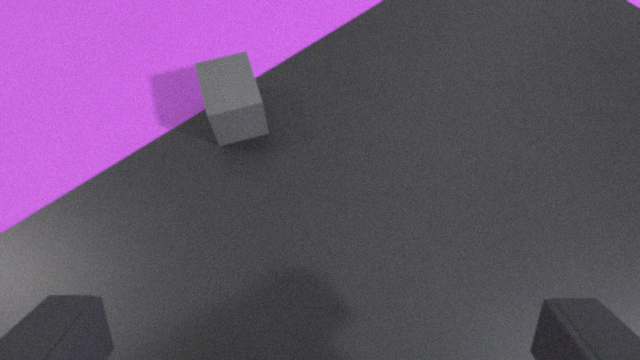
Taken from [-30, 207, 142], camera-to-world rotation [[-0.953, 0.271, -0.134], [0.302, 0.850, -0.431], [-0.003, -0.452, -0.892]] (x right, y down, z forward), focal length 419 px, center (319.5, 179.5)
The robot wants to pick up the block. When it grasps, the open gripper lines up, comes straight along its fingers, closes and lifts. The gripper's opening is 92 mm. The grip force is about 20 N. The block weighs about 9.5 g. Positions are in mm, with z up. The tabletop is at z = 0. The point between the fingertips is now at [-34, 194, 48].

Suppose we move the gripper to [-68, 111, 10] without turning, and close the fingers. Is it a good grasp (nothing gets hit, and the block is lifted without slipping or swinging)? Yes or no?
No
